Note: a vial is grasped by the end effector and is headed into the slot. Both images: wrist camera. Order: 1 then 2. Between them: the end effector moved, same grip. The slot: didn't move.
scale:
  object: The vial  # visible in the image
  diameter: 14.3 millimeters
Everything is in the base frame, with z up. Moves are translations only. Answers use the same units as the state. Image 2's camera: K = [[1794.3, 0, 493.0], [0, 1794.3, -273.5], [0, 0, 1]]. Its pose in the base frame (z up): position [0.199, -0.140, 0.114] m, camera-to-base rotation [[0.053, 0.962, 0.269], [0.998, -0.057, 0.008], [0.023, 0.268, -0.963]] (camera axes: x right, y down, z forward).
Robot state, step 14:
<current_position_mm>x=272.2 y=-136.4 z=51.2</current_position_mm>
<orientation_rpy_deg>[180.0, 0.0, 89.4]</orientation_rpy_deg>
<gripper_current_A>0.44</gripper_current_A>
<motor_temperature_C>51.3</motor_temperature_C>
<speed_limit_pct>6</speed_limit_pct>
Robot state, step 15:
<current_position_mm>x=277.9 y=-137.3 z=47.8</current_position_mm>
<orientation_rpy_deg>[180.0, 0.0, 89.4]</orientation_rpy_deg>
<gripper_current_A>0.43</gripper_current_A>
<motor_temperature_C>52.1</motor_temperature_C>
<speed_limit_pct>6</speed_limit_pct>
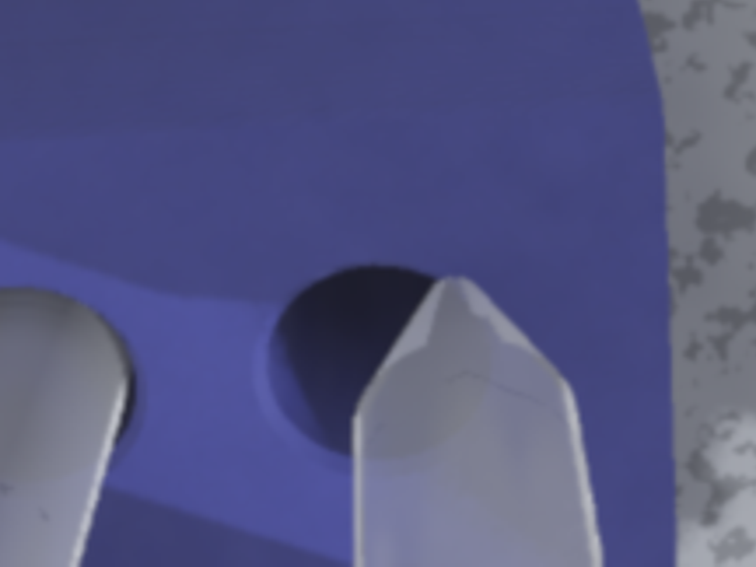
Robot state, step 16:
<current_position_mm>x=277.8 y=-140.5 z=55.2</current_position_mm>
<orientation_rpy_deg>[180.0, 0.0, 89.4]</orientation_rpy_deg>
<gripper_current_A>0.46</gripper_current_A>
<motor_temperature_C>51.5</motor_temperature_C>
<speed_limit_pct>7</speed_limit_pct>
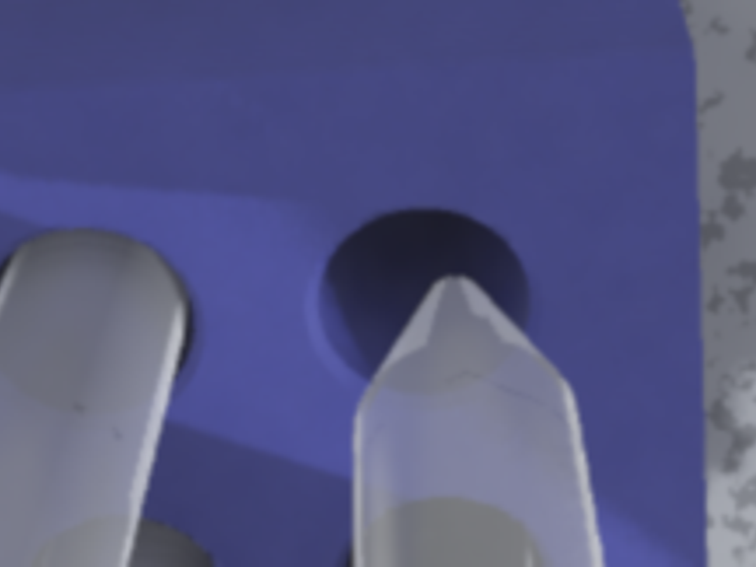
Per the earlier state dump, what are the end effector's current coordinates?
x=277.8 y=-140.5 z=55.2

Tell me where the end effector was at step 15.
x=277.9 y=-137.3 z=47.8

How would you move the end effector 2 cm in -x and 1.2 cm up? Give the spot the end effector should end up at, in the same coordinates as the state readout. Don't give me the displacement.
x=257.8 y=-140.5 z=67.2

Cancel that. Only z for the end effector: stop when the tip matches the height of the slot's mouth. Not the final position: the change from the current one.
x=0.0 y=0.0 z=-7.8
